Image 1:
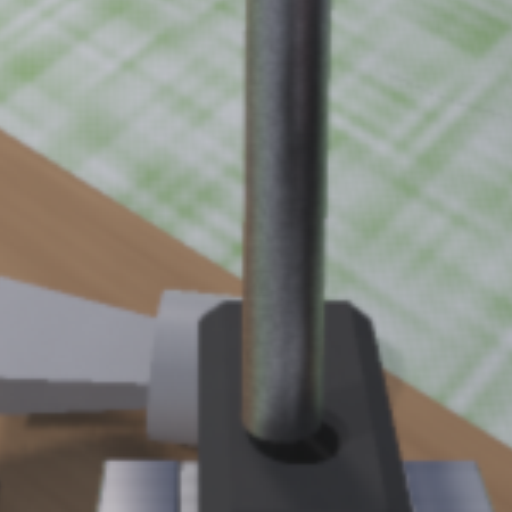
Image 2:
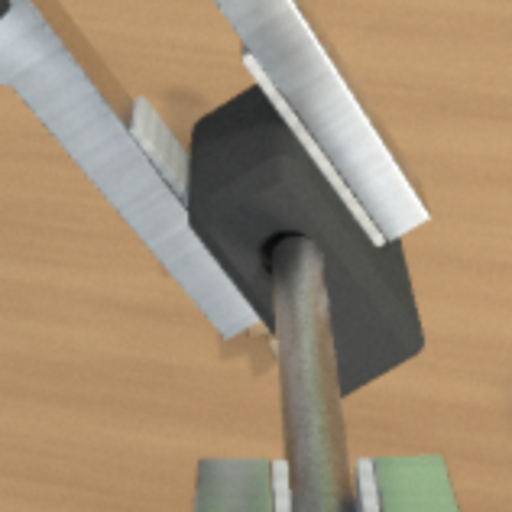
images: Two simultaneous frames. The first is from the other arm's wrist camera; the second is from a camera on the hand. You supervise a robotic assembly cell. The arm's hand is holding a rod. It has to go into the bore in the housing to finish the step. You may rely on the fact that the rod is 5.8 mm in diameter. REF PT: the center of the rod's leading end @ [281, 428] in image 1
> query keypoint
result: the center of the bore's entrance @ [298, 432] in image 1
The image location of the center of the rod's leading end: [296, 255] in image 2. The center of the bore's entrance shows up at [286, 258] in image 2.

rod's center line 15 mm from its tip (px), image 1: [284, 240]
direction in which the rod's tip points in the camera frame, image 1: [0.00, 0.97, 0.26]
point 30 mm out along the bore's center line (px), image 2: [299, 420]
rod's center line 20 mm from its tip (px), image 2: [306, 355]
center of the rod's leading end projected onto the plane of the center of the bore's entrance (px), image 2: [296, 254]
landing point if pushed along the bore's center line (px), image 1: [281, 430]

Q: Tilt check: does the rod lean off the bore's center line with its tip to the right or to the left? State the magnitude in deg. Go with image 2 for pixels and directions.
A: 0.0 deg

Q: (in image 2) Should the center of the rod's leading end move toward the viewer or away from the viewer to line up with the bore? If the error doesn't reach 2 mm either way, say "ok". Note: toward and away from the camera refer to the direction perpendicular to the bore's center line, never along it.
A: ok

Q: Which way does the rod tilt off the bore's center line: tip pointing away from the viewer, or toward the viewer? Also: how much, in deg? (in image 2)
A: 0.0 deg

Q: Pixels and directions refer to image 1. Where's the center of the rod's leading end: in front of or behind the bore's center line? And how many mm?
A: behind, 0.2 mm

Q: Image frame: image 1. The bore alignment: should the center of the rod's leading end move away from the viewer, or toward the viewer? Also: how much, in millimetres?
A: toward, 0.2 mm

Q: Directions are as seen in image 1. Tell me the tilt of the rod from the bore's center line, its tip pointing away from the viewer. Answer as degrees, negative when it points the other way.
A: 0.0

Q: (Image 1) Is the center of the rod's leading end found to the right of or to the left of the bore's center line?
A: left

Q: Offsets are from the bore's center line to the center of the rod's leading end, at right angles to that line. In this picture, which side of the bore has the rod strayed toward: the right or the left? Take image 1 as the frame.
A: It has strayed toward the left.
